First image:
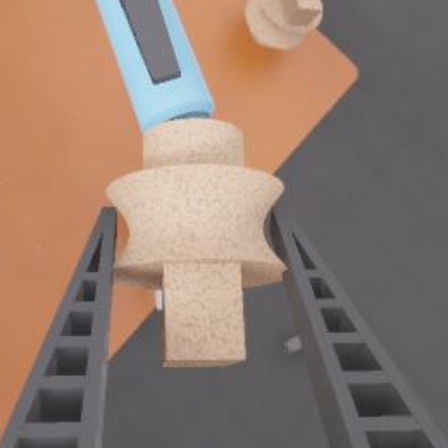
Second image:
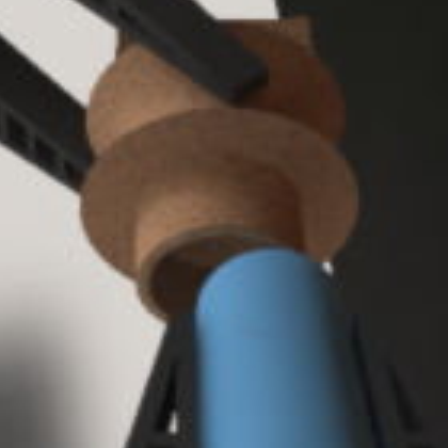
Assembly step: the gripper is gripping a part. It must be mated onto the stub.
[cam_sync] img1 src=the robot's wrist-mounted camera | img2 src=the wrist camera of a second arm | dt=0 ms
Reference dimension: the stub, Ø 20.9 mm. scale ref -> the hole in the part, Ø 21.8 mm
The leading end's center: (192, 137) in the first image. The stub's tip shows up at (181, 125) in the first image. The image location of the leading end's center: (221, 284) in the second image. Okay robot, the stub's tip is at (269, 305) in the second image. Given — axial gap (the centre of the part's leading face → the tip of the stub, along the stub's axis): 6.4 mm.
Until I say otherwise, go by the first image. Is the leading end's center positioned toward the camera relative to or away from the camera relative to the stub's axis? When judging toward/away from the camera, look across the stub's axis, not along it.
Toward
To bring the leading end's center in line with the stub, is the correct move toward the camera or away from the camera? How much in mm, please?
6.5 mm away
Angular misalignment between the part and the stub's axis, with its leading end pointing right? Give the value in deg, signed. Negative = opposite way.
18
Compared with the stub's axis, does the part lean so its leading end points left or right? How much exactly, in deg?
18° right
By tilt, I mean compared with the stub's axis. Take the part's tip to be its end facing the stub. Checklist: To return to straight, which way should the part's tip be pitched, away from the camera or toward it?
The tip should be pitched 4° toward the camera.
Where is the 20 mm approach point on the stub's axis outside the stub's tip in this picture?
(206, 193)
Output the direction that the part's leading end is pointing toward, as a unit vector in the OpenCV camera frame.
[-0.02, -0.91, 0.42]
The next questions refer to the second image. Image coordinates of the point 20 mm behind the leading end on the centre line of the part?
(217, 188)
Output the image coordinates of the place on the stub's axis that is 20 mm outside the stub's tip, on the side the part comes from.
(262, 235)
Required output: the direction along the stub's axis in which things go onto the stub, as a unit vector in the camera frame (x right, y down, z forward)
[0.00, 0.41, -0.91]
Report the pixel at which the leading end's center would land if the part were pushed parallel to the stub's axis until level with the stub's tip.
(222, 309)
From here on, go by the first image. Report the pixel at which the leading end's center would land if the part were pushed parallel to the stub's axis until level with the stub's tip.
(184, 115)
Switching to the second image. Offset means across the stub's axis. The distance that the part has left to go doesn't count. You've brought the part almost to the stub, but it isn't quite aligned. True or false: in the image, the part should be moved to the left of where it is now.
False
